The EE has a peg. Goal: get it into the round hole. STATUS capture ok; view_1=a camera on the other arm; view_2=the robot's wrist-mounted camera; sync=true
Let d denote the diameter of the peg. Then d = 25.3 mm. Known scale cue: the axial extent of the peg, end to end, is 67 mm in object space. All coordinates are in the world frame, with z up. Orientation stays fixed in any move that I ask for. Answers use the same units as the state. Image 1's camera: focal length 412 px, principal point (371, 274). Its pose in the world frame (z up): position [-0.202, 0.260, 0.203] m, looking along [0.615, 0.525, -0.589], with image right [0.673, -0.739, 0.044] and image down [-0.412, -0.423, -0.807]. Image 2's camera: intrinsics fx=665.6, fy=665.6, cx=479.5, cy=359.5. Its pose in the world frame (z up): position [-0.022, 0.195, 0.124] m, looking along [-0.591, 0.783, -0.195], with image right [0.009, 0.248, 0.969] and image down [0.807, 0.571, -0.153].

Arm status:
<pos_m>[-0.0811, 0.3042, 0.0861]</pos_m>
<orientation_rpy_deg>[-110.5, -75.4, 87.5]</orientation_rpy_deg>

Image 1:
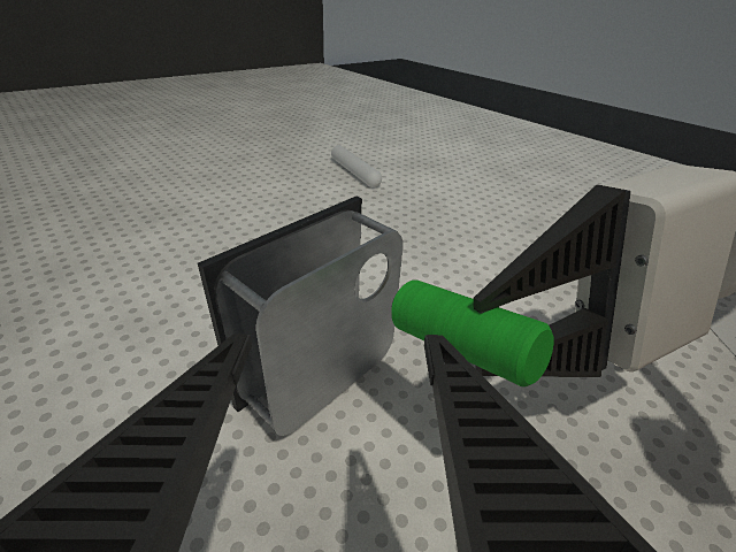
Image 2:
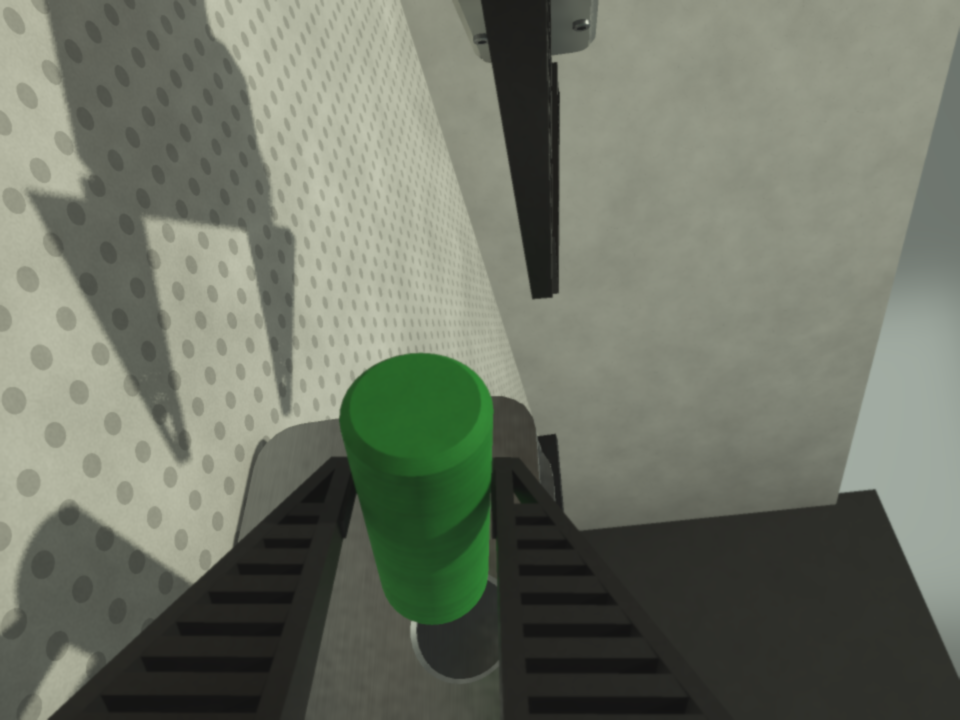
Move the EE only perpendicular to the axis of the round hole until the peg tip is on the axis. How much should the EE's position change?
[0.0049, 0.0000, -0.0004]
